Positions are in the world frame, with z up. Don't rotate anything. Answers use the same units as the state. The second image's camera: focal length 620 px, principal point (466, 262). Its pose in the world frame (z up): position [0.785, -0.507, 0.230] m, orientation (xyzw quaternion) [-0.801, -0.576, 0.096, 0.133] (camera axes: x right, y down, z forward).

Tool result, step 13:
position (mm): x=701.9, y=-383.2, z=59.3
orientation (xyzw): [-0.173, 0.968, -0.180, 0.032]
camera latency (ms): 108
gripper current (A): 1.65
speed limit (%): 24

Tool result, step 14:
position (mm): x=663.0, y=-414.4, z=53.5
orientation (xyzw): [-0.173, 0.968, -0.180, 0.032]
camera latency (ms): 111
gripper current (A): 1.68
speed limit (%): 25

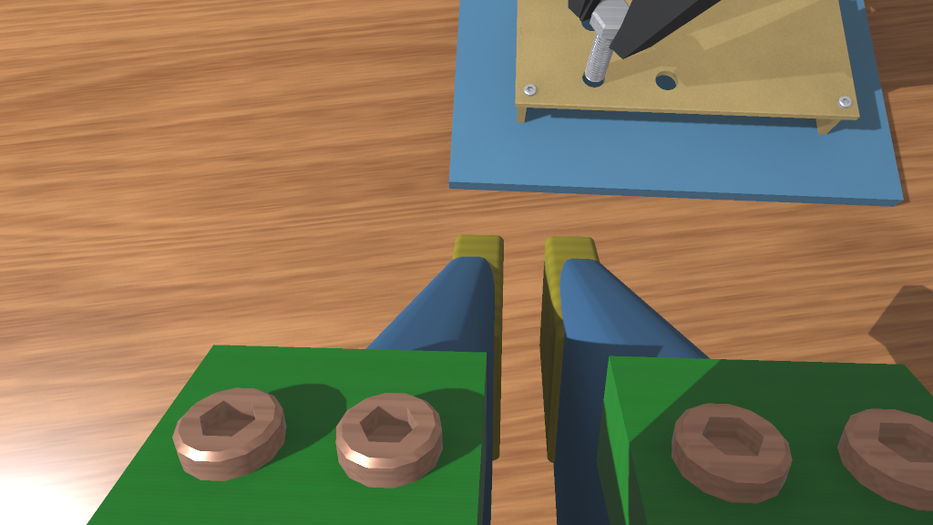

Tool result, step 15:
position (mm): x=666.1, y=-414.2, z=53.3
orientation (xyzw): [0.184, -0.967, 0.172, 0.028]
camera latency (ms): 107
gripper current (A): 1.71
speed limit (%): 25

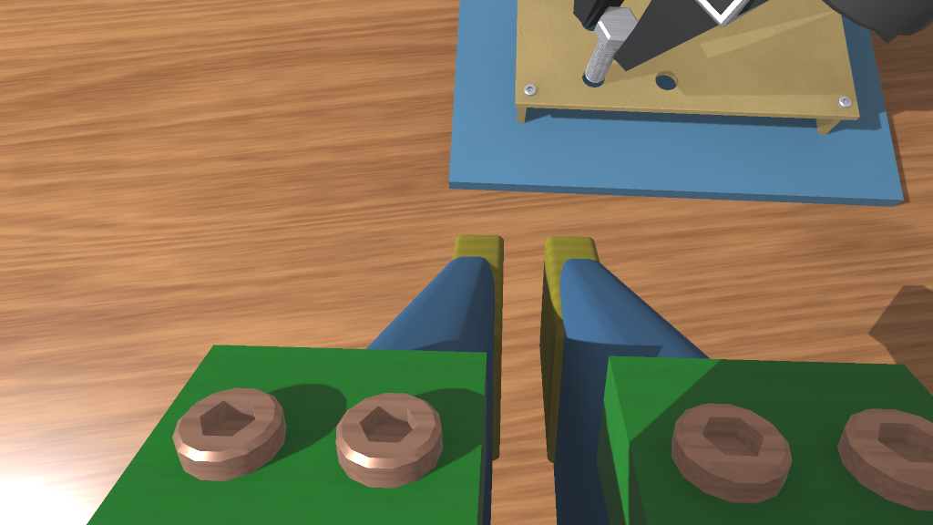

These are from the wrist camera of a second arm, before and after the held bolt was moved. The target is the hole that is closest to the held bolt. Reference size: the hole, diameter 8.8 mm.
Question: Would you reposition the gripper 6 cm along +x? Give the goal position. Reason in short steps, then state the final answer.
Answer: Now at x=666.1, y=-414.2, z=53.3
Move by x=60.0, y=0.0, z=0.0
x: 666.1 + 60.0 = 726.1
y: -414.2 + 0.0 = -414.2
z: 53.3 + 0.0 = 53.3
Answer: x=726.1, y=-414.2, z=53.3
